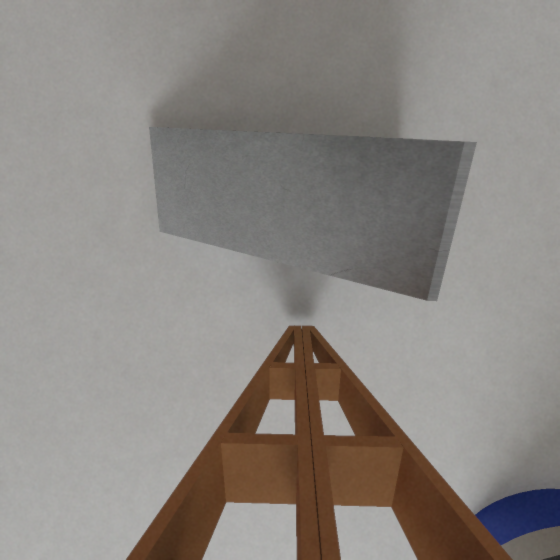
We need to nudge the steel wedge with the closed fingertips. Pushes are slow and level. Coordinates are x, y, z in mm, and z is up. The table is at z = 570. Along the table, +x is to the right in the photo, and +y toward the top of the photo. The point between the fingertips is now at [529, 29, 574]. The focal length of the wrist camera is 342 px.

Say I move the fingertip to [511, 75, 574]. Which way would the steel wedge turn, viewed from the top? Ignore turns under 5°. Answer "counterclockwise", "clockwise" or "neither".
clockwise
